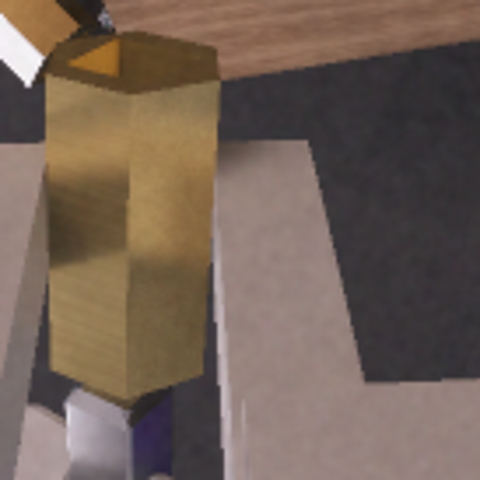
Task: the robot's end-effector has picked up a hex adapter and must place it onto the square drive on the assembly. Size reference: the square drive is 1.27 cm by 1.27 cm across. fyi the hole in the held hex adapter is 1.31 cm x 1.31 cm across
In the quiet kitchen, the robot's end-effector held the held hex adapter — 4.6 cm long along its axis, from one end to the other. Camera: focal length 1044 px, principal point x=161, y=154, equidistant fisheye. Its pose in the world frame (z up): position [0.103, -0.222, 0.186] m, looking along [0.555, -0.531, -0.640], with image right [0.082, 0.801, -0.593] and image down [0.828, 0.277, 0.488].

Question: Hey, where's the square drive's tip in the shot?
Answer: x=119, y=384
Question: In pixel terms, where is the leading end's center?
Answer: x=128, y=349
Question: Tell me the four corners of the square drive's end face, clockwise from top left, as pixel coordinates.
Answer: x=71, y=390, x=111, y=355, x=165, y=378, x=127, y=415
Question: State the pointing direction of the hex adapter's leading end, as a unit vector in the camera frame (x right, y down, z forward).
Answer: [-0.03, 0.91, 0.42]
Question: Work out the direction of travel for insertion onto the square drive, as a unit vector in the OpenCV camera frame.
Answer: [0.00, 0.89, 0.46]
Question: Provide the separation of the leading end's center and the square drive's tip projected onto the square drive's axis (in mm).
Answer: 7.0 mm
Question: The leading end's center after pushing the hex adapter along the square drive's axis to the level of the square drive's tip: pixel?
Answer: x=128, y=384
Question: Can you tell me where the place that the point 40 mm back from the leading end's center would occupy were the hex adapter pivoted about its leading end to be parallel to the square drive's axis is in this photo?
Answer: x=123, y=109
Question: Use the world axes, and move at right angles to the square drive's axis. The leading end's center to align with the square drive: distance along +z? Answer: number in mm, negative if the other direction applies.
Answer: 1.0
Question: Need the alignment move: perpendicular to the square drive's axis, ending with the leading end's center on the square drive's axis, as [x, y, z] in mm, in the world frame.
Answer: [-0.1, -1.2, 1.0]
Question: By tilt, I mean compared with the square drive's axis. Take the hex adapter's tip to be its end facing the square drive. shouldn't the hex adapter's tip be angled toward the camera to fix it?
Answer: no
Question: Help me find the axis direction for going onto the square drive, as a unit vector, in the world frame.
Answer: [0.99, 0.00, 0.14]
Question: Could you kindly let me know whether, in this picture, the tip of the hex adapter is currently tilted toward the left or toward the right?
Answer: The tip is tilted toward the left.
